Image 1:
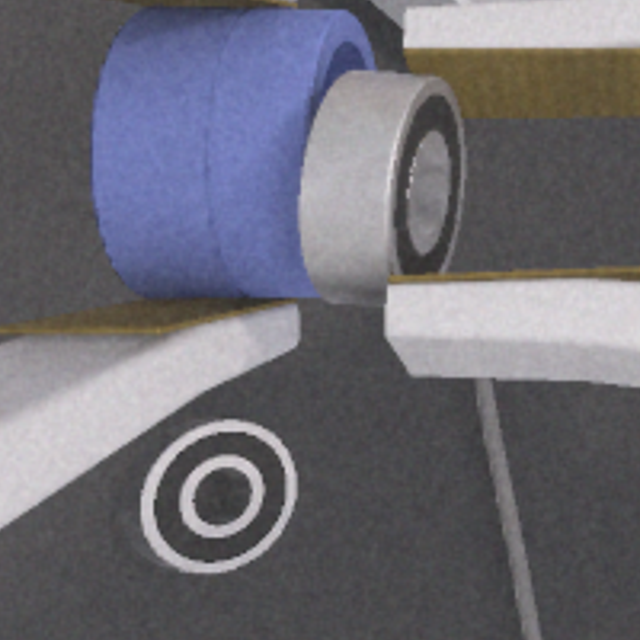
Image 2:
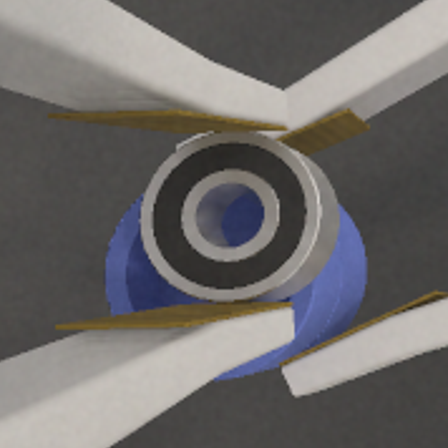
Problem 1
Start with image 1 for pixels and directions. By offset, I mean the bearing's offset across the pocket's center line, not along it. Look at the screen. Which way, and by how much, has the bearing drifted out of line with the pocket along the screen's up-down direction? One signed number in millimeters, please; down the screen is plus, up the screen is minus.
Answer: +4 mm
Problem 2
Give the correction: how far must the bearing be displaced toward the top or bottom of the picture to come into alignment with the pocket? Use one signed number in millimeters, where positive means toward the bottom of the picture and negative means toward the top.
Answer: -4 mm
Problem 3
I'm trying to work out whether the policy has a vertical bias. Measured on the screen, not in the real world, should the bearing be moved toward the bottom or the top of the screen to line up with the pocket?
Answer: Top
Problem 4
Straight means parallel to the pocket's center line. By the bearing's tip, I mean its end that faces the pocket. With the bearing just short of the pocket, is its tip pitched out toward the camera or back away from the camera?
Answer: Back away from the camera
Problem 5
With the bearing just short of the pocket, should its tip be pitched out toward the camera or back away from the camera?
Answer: Out toward the camera
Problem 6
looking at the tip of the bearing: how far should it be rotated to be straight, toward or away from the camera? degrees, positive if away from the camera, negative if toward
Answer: -7°
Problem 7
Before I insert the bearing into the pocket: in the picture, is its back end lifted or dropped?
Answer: Dropped
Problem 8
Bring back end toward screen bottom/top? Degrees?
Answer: Toward screen top, 4°
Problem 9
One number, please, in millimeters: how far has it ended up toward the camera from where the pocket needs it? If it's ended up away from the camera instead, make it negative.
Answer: +12 mm
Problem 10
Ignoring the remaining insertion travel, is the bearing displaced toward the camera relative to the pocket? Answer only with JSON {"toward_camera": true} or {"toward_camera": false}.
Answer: {"toward_camera": true}
